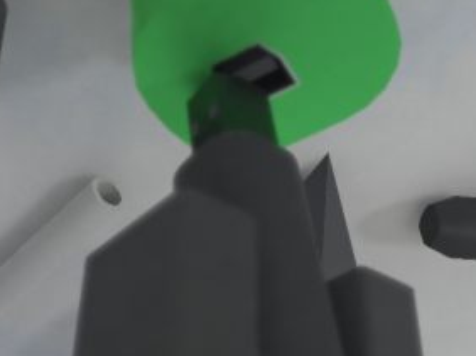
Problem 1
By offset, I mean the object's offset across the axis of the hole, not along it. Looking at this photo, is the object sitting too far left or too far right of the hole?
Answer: It's sitting too far left.
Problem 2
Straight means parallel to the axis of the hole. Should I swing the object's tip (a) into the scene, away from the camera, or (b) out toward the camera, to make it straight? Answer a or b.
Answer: a
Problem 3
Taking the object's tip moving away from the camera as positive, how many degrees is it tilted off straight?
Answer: -2°
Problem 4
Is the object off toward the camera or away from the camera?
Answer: away from the camera
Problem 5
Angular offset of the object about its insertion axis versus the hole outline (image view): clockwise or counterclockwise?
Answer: counterclockwise
